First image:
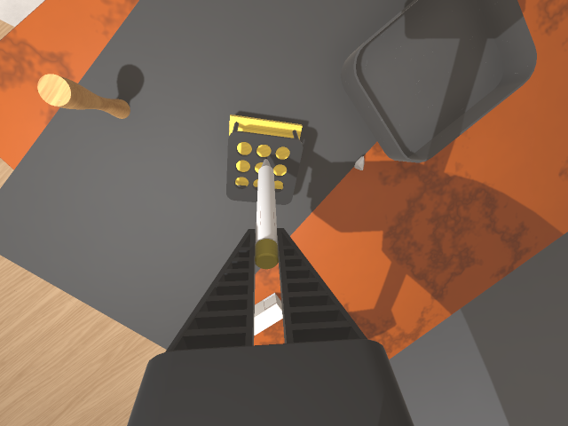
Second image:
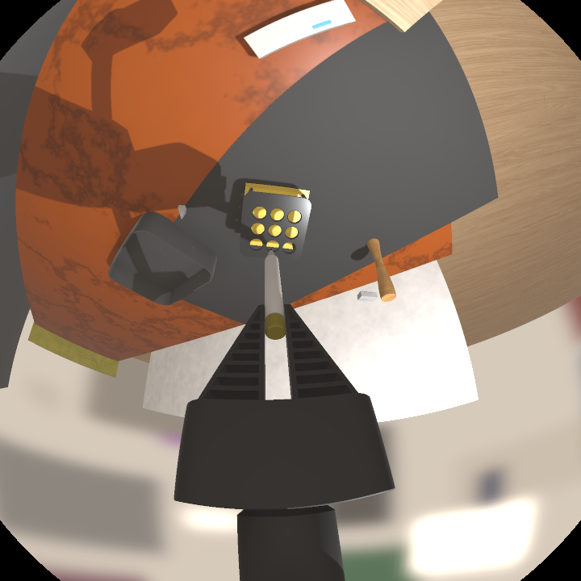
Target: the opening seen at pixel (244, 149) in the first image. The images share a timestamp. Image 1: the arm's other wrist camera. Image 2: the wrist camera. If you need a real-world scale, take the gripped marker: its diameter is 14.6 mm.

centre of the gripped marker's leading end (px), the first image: [266, 157]
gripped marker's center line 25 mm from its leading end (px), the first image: [266, 169]
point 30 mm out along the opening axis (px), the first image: [242, 161]
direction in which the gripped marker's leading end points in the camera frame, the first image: [-0.06, -0.62, 0.78]
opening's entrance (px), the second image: [289, 248]
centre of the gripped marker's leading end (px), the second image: [271, 249]
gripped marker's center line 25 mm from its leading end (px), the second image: [271, 258]
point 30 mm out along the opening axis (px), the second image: [290, 259]
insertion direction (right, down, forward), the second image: [-0.08, -0.59, 0.81]
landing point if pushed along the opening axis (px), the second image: [271, 245]
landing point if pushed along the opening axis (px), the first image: [265, 153]
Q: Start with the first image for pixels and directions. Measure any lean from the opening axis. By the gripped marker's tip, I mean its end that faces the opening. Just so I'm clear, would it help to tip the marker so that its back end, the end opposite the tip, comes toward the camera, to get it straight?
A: Yes
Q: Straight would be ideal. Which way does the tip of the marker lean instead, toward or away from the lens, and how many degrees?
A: Toward the lens, 2°
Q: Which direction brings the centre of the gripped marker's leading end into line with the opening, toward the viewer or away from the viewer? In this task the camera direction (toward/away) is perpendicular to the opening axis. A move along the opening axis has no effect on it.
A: toward
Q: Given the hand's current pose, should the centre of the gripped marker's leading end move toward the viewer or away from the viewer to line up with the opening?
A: toward
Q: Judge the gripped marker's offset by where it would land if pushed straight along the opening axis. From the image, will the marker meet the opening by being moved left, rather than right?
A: Yes
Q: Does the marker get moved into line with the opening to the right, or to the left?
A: left
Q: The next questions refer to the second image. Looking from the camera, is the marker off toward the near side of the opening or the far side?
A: Near side
